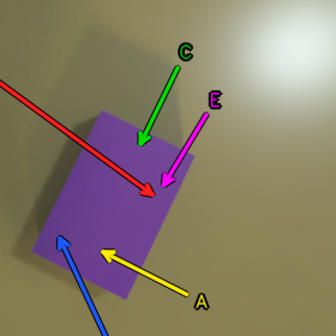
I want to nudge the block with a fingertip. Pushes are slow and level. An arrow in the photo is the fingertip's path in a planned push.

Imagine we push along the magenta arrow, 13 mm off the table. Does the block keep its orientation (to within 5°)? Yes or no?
No
